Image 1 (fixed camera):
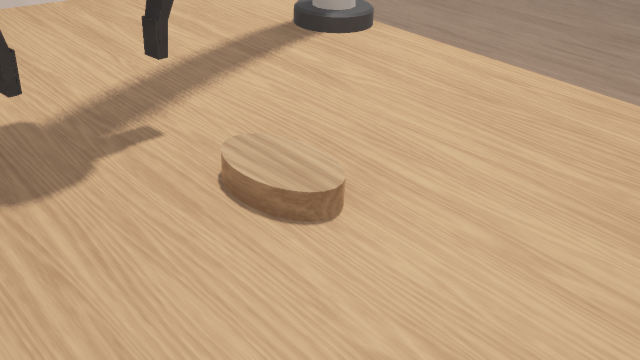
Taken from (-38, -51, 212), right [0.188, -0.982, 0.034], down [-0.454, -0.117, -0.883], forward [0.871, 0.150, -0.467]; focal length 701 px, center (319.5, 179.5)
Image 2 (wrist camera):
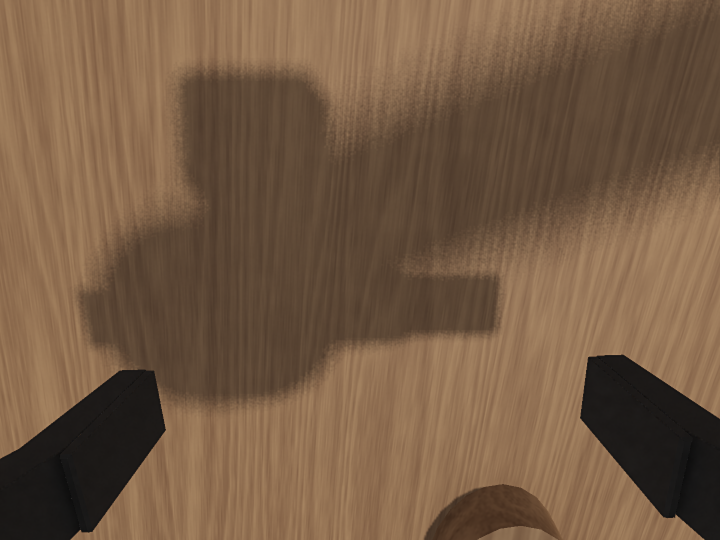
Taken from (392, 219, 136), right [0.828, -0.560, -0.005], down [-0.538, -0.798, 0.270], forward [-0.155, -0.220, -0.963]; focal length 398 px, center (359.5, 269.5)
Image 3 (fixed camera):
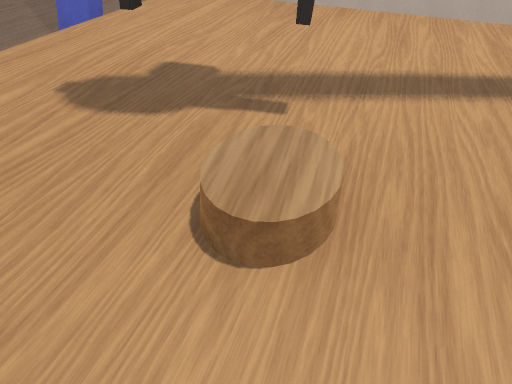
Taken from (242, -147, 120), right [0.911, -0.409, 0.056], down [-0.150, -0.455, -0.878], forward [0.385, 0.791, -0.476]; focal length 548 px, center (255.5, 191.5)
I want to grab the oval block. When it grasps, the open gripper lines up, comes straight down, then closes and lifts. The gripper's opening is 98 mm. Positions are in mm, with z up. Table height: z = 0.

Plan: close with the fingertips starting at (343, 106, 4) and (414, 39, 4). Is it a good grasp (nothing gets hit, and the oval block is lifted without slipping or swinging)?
No.
